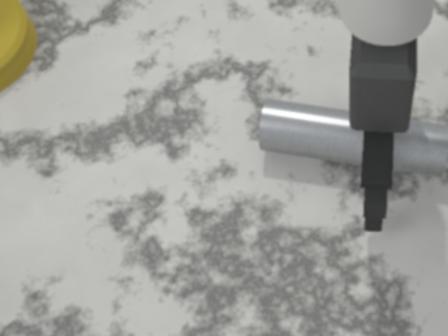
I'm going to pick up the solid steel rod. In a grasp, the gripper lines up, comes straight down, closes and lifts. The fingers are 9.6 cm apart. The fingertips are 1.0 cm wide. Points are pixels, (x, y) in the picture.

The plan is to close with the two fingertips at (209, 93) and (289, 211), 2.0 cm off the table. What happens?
The fingers miss it, and close on air.
